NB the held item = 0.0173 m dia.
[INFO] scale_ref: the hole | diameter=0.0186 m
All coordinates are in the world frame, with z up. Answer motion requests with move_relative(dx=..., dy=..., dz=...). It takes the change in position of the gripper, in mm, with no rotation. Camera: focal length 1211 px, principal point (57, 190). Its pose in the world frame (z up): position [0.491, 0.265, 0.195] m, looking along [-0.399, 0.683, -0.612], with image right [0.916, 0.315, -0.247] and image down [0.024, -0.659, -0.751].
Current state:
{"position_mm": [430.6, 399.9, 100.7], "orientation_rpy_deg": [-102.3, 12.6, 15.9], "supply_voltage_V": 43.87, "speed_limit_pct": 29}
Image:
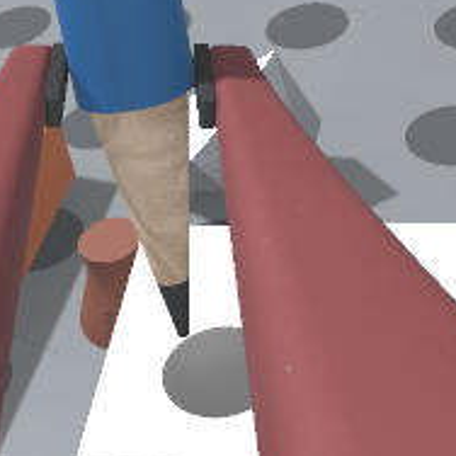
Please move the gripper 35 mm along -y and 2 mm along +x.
move_relative(dx=2.0, dy=-35.0, dz=0.0)
